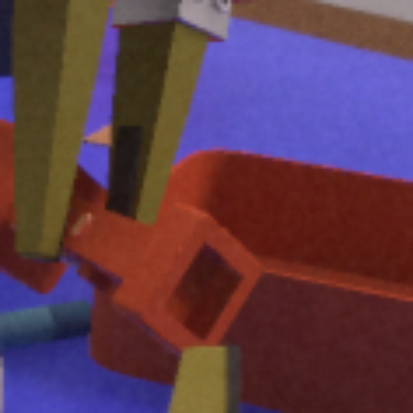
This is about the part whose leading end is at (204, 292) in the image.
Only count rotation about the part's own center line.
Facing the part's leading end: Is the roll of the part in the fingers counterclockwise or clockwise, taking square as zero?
Clockwise
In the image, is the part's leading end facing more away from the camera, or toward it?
Toward
